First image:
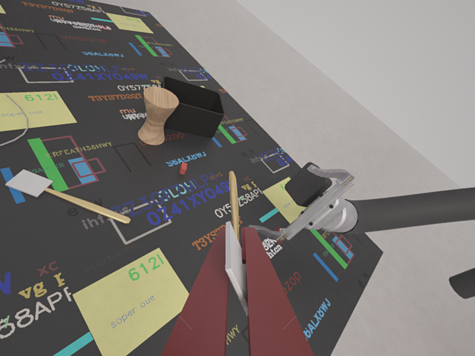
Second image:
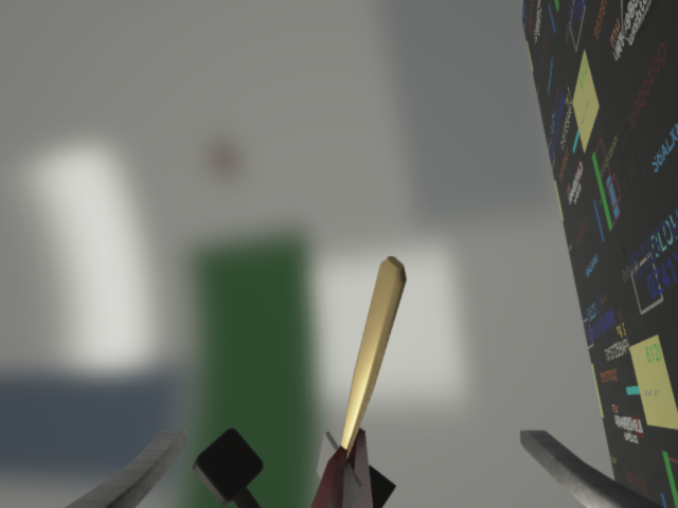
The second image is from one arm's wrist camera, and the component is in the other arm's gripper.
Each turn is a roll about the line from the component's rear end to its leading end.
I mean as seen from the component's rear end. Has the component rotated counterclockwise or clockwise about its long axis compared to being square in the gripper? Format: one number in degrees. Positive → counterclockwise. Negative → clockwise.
20
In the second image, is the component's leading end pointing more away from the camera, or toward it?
toward
